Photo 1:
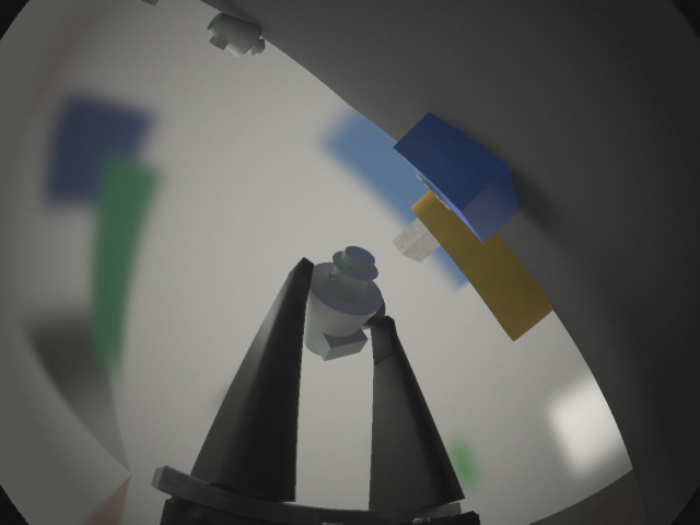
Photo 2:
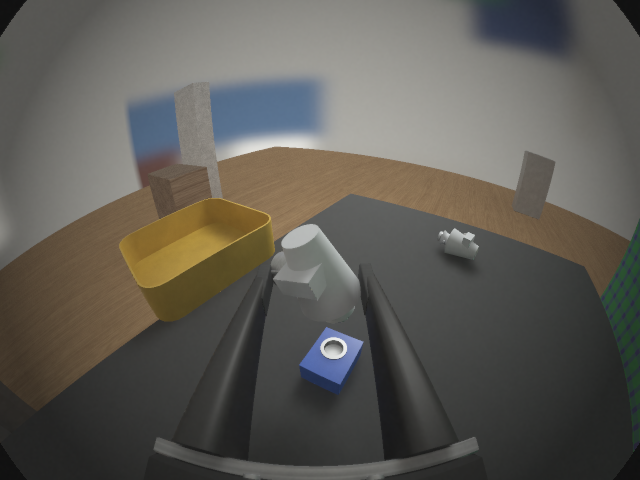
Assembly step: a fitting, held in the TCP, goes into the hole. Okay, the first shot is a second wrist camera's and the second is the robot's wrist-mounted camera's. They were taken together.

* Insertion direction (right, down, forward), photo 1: [0.66, -0.64, -0.38]
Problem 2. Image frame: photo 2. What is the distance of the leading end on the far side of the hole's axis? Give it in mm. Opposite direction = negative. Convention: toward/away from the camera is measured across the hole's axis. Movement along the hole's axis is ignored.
-0.4
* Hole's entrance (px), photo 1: (432, 192)
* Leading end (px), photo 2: (340, 314)
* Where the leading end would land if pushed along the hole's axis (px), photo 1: (429, 188)
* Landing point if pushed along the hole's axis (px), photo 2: (337, 348)
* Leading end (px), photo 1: (360, 254)
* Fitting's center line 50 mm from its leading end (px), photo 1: (327, 325)
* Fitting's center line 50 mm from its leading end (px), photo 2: (311, 258)
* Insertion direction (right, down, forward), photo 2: [0.01, 0.85, 0.52]
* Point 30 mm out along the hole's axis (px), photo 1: (385, 238)
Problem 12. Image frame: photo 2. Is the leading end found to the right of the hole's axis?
Yes
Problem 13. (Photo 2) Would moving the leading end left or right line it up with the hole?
Left
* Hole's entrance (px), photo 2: (333, 347)
